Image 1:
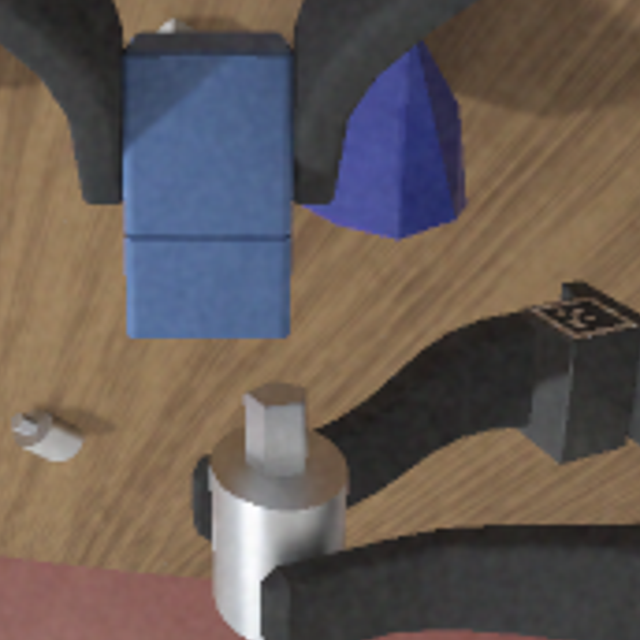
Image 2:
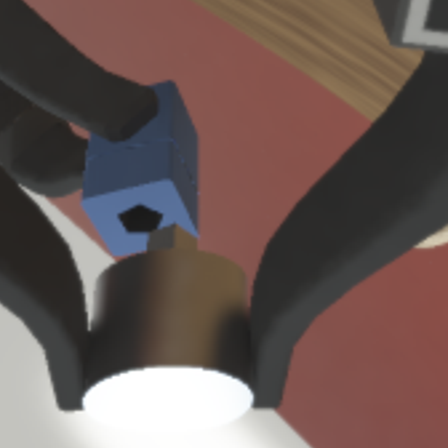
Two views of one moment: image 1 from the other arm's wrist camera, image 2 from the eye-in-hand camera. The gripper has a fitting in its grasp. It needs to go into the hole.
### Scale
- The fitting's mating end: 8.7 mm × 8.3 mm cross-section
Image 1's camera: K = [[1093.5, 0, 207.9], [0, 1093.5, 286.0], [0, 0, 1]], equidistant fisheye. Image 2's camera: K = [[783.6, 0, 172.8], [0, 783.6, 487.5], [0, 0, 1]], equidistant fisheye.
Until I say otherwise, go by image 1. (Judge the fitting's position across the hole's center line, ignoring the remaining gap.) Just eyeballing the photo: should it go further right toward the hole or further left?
It should go further left.

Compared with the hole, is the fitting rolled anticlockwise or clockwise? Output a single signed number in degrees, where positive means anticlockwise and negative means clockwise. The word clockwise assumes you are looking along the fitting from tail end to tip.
-9

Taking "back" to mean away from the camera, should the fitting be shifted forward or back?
forward

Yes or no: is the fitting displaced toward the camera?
No

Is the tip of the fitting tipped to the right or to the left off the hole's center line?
Left

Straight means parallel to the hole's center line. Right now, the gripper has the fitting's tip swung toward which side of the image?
Left

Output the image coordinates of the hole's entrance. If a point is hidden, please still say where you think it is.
(208, 309)

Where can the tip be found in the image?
(278, 393)

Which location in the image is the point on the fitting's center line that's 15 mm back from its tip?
(278, 489)

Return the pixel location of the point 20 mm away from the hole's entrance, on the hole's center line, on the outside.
(208, 455)

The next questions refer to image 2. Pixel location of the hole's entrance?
(140, 220)

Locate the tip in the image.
(171, 239)

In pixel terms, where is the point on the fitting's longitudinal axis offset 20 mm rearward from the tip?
(169, 330)

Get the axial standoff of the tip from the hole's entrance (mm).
15.9

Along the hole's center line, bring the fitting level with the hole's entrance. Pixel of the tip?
(173, 177)

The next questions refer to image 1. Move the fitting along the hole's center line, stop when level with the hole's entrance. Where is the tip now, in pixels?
(281, 282)
